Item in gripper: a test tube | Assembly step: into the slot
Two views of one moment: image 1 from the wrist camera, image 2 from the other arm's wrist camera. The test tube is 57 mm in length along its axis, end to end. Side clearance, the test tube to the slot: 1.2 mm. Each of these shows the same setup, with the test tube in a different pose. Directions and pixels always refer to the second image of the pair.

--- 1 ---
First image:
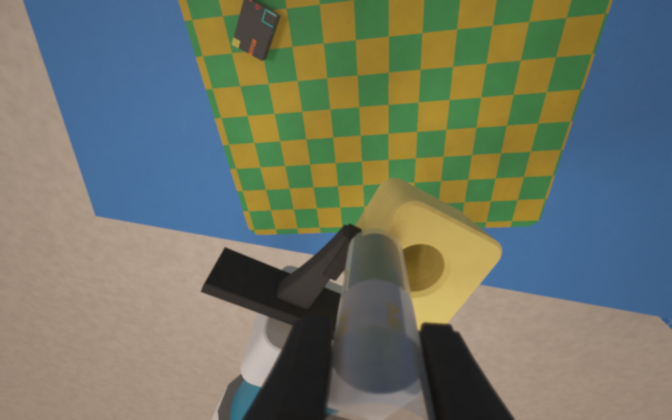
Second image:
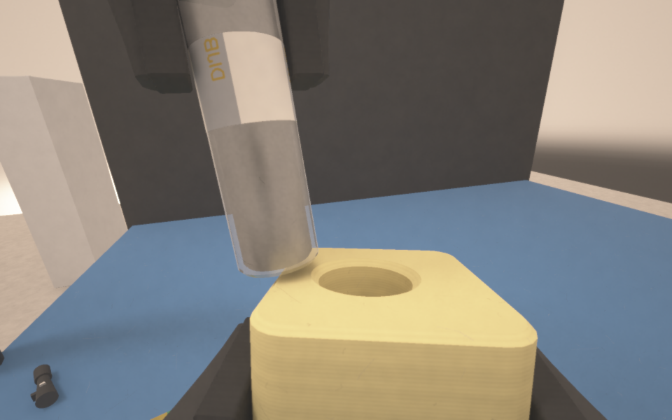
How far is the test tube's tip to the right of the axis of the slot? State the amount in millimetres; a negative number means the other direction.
-18.3
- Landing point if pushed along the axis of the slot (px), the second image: (280, 269)

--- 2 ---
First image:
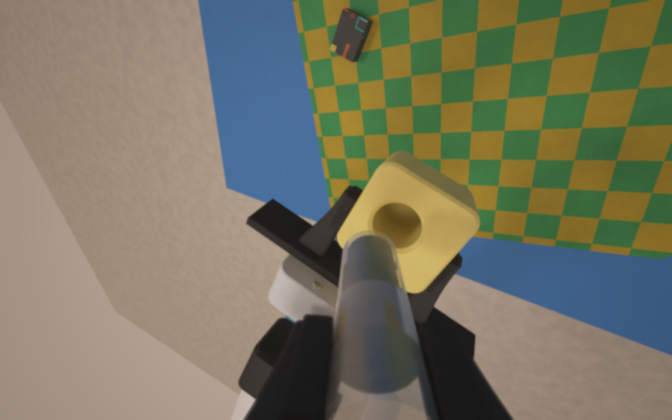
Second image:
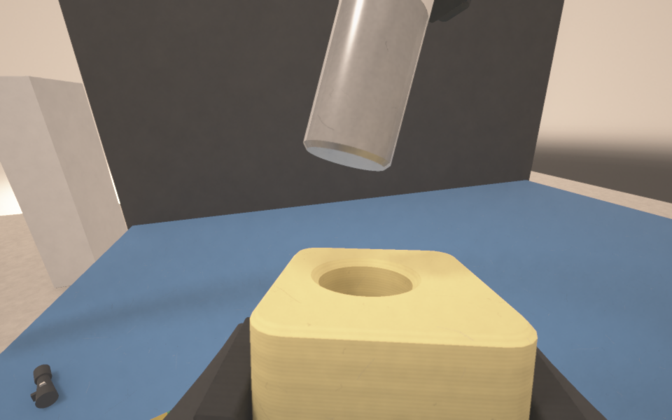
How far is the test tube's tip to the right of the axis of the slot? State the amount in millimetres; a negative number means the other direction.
-4.4
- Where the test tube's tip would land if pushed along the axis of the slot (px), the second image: (343, 277)

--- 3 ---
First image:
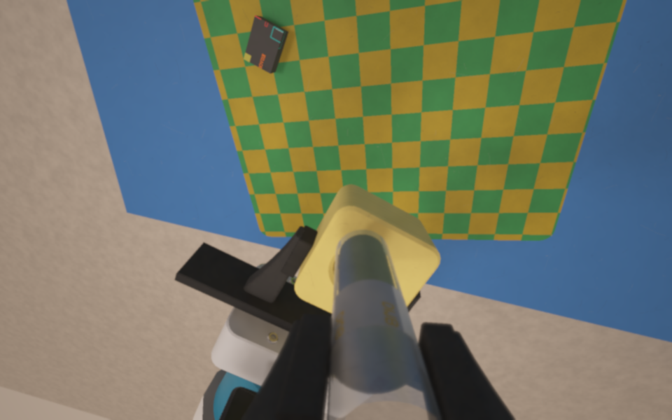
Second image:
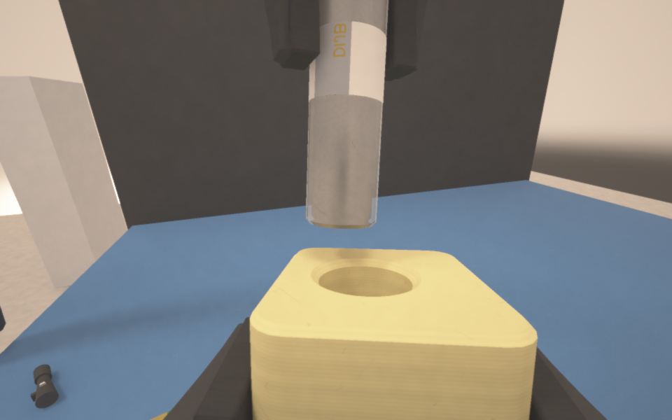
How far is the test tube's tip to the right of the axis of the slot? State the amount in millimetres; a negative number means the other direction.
-5.7
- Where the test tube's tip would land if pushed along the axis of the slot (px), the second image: (340, 257)

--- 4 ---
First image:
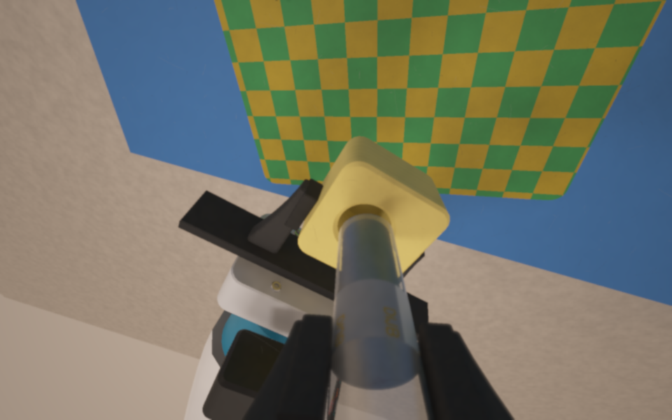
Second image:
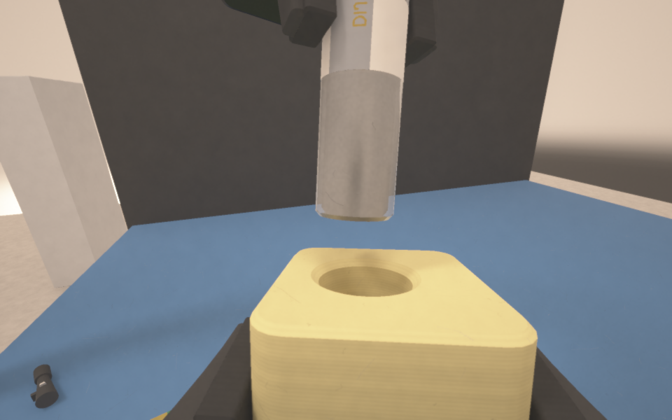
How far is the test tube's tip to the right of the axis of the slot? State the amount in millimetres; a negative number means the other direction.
-2.7
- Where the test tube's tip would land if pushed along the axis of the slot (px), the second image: (352, 265)

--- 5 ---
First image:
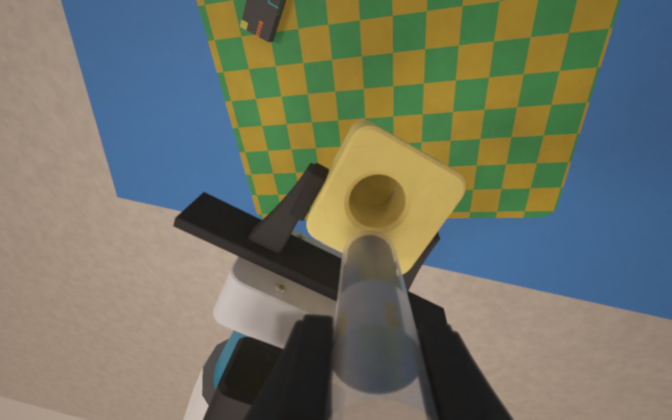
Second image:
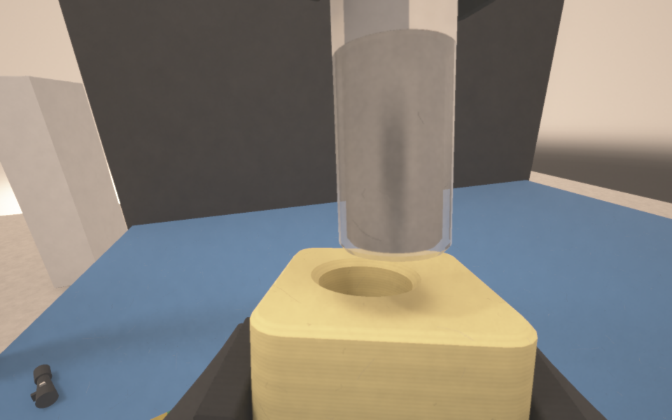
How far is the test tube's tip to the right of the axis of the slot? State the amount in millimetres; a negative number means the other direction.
4.9
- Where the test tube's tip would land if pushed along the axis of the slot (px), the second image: (391, 303)

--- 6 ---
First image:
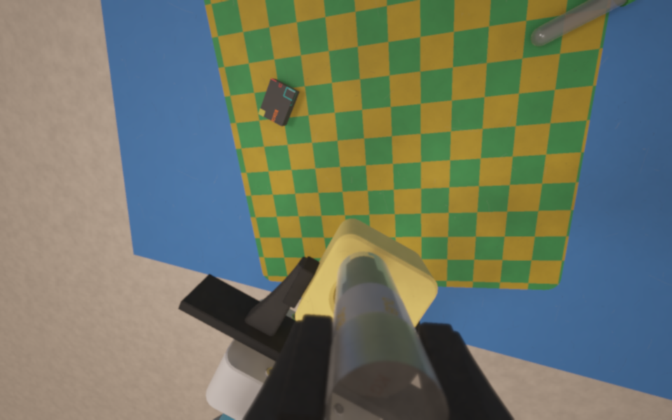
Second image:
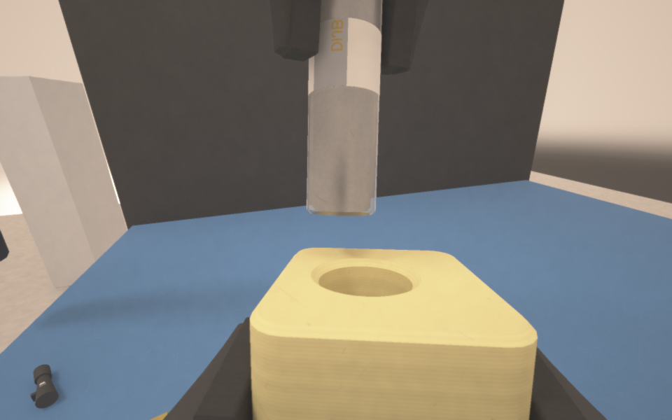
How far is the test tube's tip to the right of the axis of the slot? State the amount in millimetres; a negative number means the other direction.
-5.8
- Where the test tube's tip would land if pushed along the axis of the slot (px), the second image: (340, 255)
